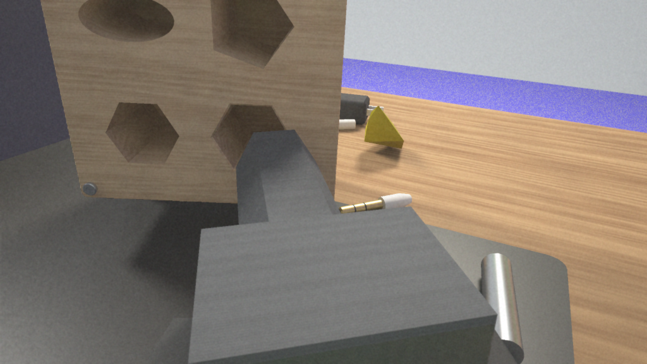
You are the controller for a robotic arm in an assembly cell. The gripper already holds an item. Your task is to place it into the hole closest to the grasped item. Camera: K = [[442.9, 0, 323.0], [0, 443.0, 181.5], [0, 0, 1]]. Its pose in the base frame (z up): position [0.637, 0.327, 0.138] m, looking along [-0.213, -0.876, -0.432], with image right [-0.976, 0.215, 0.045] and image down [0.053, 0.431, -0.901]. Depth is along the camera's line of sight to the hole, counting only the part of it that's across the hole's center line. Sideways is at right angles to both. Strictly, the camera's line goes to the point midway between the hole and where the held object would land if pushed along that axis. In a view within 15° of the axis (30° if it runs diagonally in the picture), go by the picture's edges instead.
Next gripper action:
Tilt the item's back end 11° left and 5° away from the camera, pivoting on its tip. Roll it 3° clockwise, as seen from its back end. Move the item 14.3 mm left and 2.1 mm toward the camera. Then guide it straight in.

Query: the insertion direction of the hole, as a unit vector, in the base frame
[-0.22, -0.98, 0.00]

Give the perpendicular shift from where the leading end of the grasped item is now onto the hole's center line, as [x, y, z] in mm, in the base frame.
[12.6, -2.9, 6.5]

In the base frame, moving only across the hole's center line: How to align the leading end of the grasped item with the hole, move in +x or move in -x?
+x

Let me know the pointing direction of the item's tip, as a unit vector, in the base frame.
[-0.02, -1.00, -0.02]

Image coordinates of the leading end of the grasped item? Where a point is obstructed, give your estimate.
(276, 163)

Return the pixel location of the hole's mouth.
(251, 139)

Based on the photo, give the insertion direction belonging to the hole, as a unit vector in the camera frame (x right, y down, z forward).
[0.01, -0.43, 0.90]

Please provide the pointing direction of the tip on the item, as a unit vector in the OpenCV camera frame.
[-0.20, -0.41, 0.89]

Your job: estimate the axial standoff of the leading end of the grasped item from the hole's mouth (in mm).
13.1

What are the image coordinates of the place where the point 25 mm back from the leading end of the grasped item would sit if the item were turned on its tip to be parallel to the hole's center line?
(269, 188)

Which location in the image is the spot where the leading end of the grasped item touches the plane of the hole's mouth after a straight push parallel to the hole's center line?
(278, 153)
